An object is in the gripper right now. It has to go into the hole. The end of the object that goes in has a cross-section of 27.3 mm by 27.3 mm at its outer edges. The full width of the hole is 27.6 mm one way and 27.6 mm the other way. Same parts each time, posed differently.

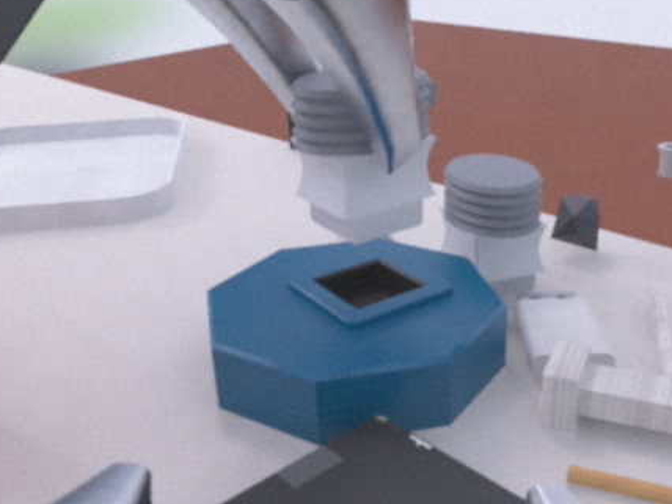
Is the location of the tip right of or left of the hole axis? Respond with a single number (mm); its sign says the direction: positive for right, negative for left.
0.0
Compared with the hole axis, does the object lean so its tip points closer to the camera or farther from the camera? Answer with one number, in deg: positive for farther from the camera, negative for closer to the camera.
0
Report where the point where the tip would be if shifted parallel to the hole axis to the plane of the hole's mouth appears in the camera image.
[368, 282]

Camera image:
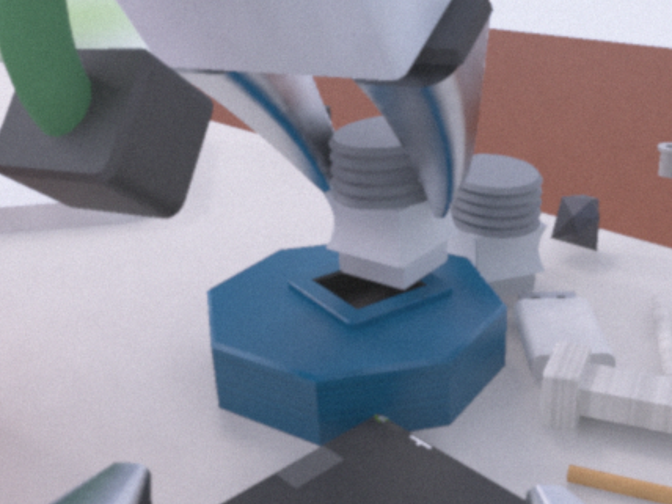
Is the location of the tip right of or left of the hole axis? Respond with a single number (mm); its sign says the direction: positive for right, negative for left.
+9.1
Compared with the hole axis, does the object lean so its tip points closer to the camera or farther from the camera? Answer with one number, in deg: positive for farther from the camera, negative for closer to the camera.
0
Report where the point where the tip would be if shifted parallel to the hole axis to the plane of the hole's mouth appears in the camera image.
[394, 274]
